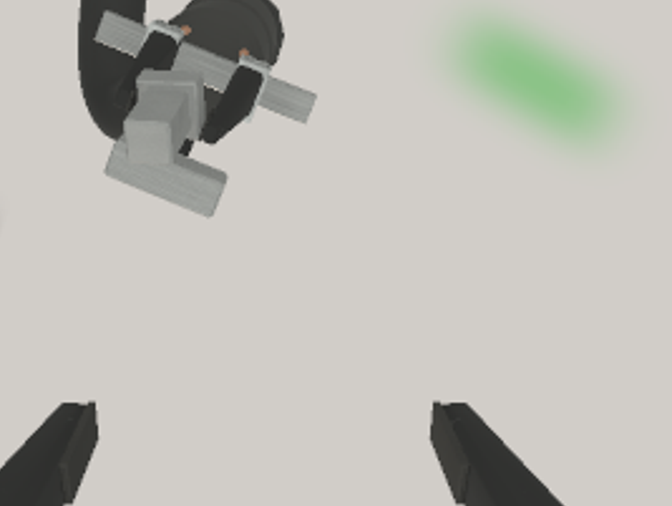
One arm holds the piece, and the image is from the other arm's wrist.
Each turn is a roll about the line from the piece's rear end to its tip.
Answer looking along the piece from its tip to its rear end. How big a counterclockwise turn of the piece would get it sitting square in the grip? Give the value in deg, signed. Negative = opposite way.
-21.6
